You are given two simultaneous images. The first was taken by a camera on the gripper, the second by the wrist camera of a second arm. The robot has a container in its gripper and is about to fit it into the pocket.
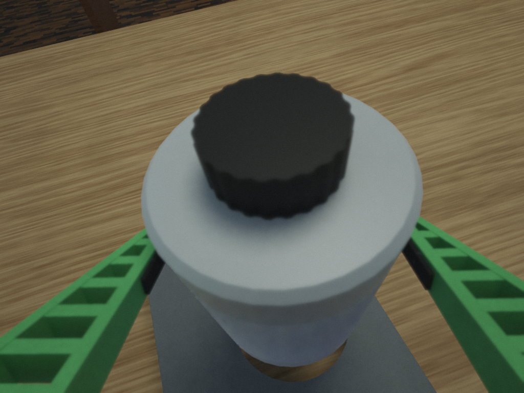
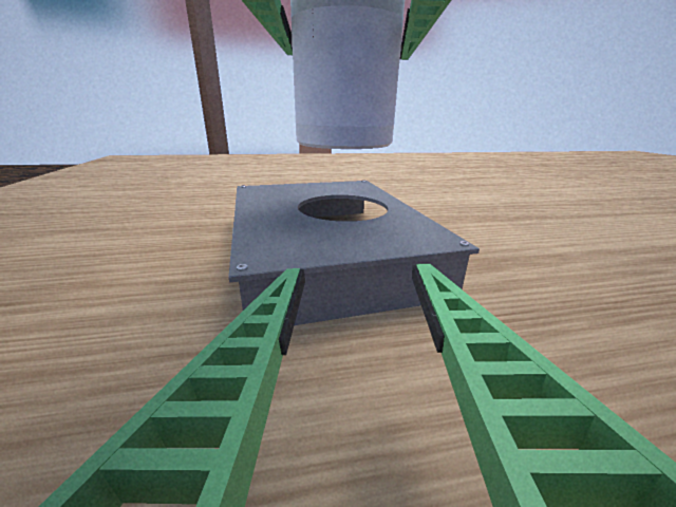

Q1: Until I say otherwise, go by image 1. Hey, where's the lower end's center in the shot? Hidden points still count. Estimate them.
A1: (287, 286)
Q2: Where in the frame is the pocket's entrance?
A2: (289, 313)
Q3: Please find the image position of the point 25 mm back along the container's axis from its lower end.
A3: (284, 263)
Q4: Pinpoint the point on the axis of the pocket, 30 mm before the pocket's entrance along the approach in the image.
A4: (288, 296)
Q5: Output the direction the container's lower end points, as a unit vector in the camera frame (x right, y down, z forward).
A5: [0.10, 0.59, 0.80]
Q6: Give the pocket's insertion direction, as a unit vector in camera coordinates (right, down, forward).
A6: [0.10, 0.60, 0.80]
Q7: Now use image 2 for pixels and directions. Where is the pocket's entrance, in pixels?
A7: (342, 206)
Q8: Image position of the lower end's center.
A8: (344, 143)
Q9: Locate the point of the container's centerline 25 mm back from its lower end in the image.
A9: (345, 101)
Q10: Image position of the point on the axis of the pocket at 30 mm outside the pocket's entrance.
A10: (343, 163)
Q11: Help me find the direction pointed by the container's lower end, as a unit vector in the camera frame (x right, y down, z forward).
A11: [-0.02, 0.90, 0.43]
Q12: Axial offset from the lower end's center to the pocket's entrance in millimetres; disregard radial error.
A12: 43 mm
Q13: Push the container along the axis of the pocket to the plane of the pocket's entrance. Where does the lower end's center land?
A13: (342, 206)
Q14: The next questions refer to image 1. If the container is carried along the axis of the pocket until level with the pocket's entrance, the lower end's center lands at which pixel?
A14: (289, 313)
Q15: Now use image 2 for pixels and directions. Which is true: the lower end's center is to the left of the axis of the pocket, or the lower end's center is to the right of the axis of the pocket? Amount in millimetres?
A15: 0 mm
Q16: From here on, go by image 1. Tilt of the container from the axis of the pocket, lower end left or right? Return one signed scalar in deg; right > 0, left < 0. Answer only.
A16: 0
